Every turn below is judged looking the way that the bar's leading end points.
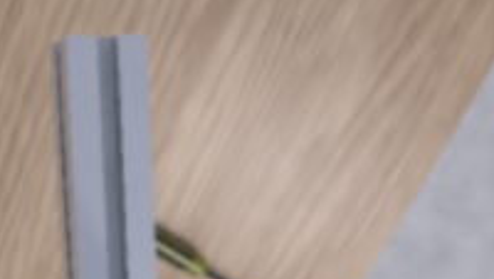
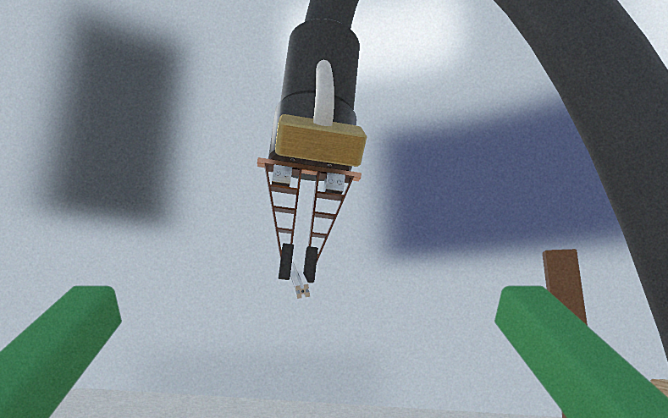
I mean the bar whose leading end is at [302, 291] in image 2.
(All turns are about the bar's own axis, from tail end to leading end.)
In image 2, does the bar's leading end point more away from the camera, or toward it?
toward
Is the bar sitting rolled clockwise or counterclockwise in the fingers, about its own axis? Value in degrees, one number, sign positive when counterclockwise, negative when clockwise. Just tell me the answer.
-16
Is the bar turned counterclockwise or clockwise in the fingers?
clockwise
